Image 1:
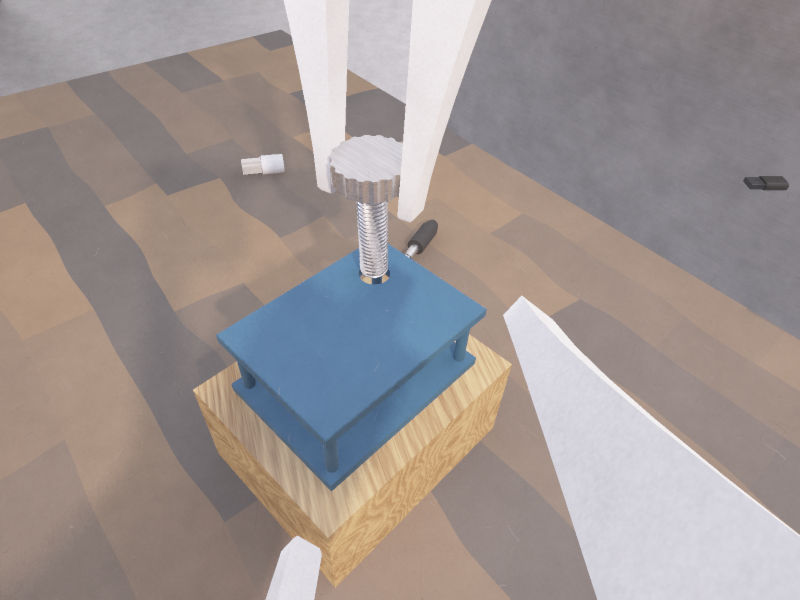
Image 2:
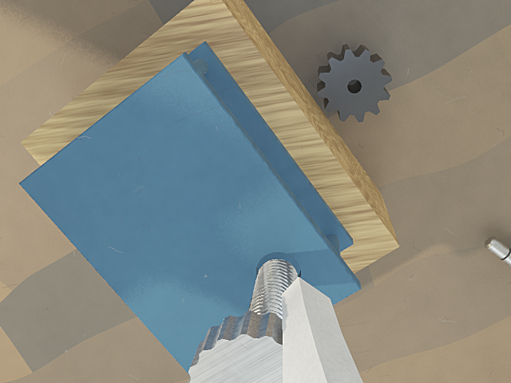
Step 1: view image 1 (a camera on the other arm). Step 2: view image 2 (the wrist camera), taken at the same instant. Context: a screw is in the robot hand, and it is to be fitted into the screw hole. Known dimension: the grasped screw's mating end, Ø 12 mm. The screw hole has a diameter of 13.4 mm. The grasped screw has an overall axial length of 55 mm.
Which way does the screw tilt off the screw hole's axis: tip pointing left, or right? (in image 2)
right
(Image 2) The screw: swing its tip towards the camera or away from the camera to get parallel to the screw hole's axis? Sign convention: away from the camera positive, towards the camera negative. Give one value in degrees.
-2
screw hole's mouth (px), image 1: (374, 273)
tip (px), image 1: (374, 268)
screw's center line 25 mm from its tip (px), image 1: (372, 223)
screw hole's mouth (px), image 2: (278, 272)
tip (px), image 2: (278, 276)
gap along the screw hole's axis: 2.7 mm
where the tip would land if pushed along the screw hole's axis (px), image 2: (278, 271)
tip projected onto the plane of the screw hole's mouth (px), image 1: (374, 273)
